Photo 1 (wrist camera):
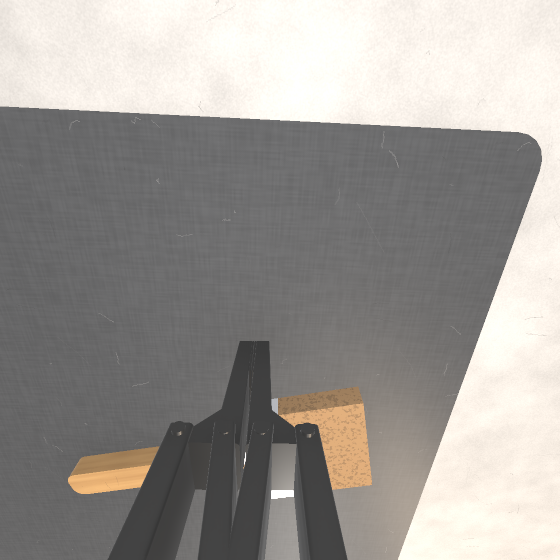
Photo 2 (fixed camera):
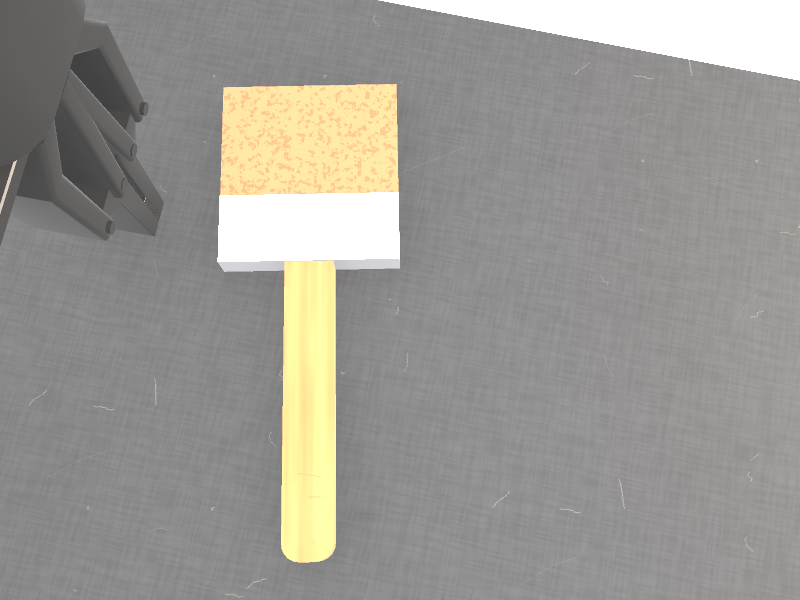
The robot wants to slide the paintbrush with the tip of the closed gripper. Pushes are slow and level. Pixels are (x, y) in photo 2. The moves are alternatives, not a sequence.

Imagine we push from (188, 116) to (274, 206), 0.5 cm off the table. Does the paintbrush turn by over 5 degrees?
Yes.

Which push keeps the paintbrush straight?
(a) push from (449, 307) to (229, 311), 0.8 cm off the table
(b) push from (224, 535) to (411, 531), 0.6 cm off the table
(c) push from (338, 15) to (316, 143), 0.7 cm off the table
(c)

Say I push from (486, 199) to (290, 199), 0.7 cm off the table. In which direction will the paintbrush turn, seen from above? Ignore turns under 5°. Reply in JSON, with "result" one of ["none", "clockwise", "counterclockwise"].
{"result": "counterclockwise"}

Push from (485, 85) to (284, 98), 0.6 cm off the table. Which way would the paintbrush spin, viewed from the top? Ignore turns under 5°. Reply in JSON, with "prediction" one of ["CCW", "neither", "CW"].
{"prediction": "CCW"}

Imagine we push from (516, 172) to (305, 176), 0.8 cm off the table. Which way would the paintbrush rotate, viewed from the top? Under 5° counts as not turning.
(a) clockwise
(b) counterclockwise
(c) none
b

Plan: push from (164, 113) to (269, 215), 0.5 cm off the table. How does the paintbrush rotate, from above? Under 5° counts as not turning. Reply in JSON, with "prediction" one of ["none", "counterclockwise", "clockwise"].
{"prediction": "clockwise"}

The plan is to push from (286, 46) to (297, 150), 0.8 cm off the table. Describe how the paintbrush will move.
It slides along with almost no turn.

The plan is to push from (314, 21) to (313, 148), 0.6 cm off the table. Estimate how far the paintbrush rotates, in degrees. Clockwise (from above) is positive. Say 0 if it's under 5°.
0
